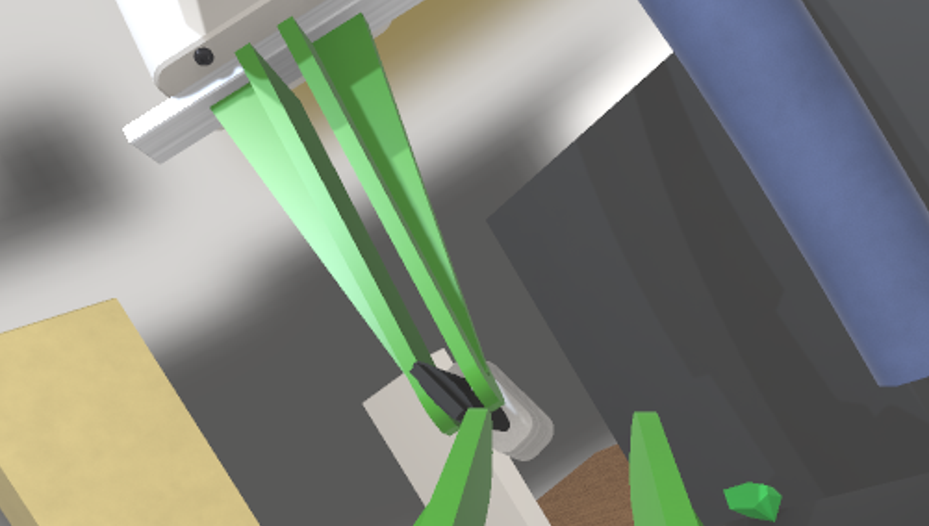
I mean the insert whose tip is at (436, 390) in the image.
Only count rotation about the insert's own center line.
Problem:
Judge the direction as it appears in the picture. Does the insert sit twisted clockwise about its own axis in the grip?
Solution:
no
